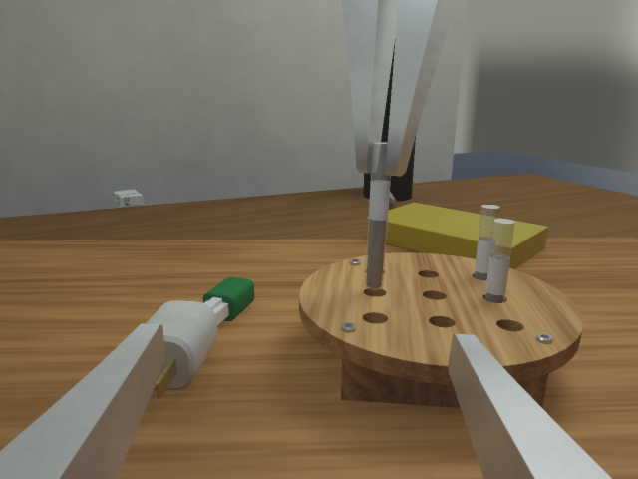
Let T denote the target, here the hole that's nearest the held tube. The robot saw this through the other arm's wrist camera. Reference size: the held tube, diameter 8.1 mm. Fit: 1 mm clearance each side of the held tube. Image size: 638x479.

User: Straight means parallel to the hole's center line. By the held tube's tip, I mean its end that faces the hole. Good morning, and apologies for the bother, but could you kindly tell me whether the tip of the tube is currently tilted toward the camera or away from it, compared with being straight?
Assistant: Toward
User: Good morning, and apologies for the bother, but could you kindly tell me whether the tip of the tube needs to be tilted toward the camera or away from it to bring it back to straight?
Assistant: Away
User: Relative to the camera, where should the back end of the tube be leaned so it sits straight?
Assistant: Toward the camera
